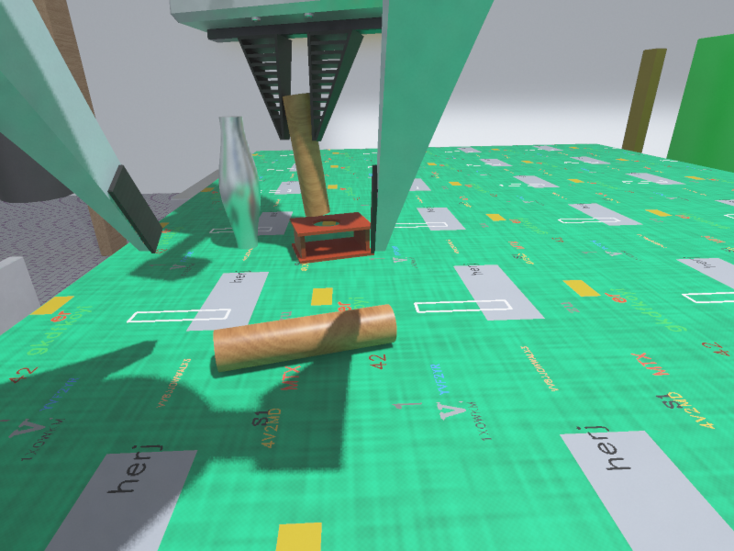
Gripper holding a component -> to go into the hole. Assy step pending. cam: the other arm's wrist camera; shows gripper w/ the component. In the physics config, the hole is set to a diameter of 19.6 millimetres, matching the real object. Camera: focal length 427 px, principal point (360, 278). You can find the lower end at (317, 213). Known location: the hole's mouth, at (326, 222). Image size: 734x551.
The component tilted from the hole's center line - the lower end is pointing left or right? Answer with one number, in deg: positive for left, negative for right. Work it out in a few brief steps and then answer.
Lower end at (317, 213)
50 mm back along its center line: (304, 138)
If it were straight, that would be at (313, 138)
The difference has a component of 9.1 px left
At about 1.55 px/mm, that's 9.1 / 1.55 = 5.9 mm
Its back end leans asin(5.9 / 50) = 7° that way, so its lower end points right
So: -7
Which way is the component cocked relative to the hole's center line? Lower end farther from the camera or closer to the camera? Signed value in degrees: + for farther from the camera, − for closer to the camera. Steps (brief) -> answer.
If it were straight, the component would be seen about 75° from end-on
It's seen about 78° from end-on
Its back end leans 78 - 75 = 3° farther from the camera, so its lower end points closer to the camera
So: -3
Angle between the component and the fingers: 10 degrees
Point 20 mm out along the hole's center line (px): (325, 194)
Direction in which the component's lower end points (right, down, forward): [0.14, 0.92, 0.37]
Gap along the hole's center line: 7.3 mm
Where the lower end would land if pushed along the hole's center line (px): (318, 223)
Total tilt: 7 degrees
